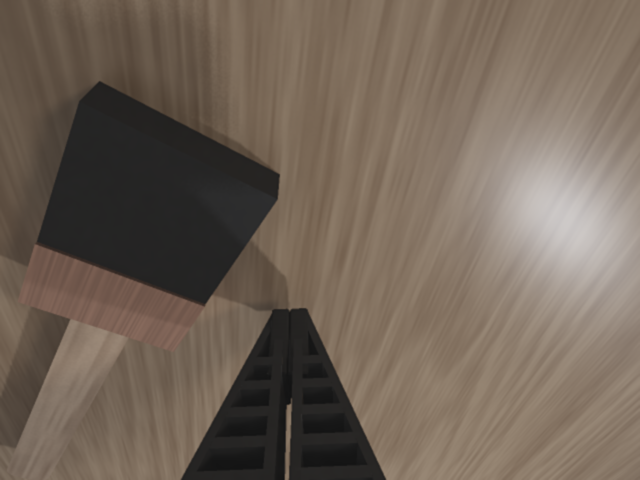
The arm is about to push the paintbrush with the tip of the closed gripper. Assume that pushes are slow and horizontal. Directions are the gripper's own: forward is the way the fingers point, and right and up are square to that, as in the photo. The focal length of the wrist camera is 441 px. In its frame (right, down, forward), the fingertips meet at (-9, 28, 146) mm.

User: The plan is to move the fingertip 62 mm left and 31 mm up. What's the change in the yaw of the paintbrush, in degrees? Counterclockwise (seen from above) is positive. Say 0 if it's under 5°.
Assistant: 22

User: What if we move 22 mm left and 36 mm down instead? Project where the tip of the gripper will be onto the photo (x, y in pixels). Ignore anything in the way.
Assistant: (241, 387)

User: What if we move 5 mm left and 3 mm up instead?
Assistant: (274, 319)
